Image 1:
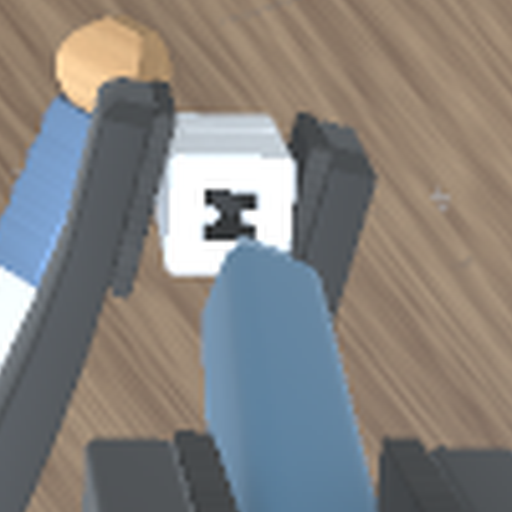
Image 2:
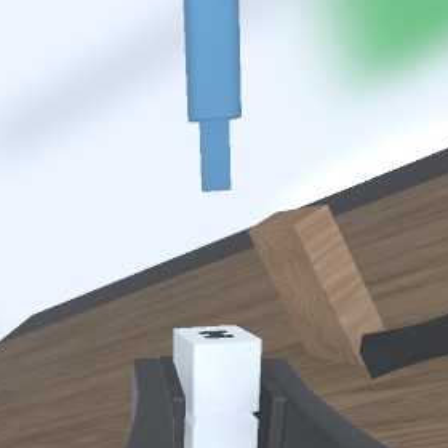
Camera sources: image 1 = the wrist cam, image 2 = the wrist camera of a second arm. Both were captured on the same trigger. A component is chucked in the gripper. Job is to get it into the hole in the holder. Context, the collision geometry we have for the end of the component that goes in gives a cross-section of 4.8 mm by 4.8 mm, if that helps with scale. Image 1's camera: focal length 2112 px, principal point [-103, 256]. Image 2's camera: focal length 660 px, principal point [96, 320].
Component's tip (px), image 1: [255, 266]
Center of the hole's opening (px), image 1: [230, 216]
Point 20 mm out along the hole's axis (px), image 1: [248, 267]
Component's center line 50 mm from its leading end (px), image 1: [283, 455]
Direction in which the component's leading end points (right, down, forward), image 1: [0.12, -0.26, 0.96]
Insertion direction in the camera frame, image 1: [0.07, -0.26, 0.96]
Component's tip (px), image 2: [216, 190]
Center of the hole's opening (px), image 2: [216, 334]
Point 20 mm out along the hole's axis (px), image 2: [218, 225]
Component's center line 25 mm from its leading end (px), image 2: [211, 41]
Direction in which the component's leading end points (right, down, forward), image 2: [0.07, 0.97, 0.22]
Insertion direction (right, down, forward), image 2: [0.01, 0.98, 0.21]
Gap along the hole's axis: 26.0 mm
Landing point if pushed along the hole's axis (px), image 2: [212, 332]
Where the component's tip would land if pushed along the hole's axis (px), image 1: [231, 199]
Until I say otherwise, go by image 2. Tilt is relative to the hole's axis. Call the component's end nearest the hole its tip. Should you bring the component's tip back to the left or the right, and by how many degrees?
The left, 3°
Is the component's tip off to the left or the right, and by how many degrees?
The right, 3°
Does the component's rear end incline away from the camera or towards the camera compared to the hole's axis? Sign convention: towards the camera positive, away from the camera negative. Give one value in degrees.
1
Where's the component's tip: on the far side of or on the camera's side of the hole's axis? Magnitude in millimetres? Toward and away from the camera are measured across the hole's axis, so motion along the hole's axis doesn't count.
Far side, 1.7 mm
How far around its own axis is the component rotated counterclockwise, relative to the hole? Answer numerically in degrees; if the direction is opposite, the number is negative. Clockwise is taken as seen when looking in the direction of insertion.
-17
